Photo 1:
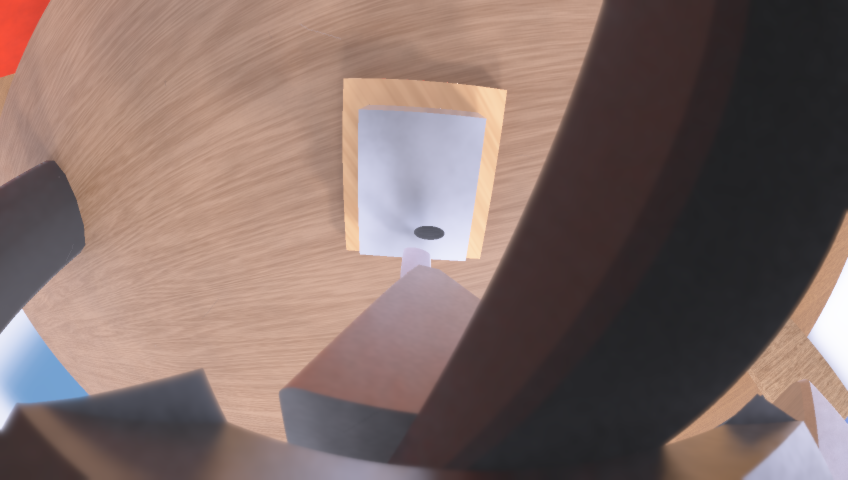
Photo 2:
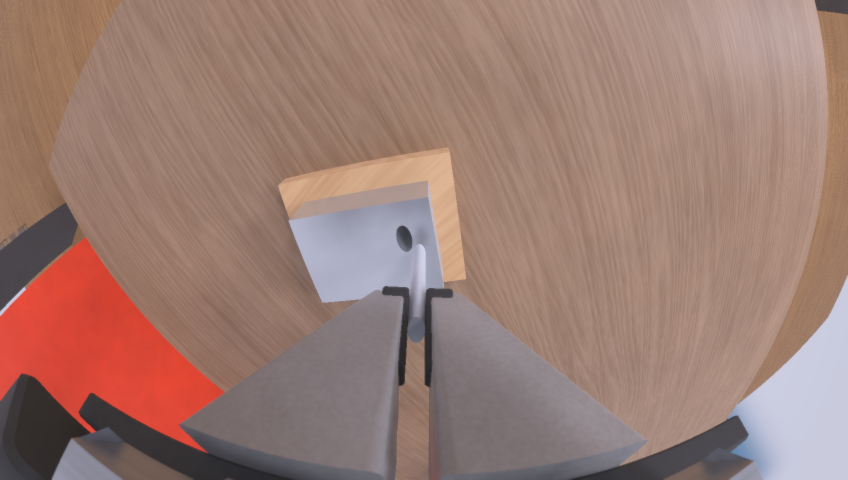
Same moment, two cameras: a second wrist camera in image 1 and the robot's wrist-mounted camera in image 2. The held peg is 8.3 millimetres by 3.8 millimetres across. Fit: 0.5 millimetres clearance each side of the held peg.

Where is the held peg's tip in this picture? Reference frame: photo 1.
[416, 253]
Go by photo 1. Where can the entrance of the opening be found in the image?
[429, 232]
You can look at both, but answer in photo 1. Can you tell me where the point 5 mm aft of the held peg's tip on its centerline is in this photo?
[416, 263]
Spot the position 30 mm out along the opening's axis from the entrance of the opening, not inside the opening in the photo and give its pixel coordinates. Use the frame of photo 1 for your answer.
[430, 298]
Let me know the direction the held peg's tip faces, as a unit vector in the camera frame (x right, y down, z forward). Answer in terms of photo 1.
[-0.01, -0.48, 0.88]
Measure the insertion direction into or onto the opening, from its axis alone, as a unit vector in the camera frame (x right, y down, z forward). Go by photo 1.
[-0.01, -0.48, 0.88]
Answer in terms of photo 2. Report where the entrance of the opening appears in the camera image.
[404, 239]
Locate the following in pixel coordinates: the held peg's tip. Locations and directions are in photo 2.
[419, 256]
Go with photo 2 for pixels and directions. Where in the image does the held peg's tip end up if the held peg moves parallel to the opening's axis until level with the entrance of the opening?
[419, 246]
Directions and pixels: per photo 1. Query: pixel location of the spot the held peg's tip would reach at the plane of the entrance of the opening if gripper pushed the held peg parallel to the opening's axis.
[417, 243]
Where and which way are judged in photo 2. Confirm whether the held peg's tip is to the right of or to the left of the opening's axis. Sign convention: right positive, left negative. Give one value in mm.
5
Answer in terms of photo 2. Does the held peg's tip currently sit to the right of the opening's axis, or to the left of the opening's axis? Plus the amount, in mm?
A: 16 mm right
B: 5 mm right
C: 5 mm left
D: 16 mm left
B
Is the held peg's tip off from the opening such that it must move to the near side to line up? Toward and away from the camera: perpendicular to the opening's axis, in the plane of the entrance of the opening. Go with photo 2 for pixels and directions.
Yes
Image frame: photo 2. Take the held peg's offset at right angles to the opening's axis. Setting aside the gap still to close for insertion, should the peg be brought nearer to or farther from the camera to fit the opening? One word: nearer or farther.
nearer
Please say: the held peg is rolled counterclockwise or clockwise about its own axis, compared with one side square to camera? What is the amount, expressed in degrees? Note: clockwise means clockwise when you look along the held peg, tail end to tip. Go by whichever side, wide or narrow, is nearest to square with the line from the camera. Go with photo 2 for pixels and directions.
0°
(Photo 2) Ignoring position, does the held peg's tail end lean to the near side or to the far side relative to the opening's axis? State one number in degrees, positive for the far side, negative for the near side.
0
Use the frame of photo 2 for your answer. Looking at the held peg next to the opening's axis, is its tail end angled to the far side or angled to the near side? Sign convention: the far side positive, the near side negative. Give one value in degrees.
0
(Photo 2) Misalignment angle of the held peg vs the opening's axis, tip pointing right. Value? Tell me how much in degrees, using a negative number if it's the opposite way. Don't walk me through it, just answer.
0
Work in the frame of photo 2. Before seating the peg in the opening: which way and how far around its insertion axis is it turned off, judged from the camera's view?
clockwise 12°
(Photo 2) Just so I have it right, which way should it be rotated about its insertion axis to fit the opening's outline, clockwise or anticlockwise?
Anticlockwise
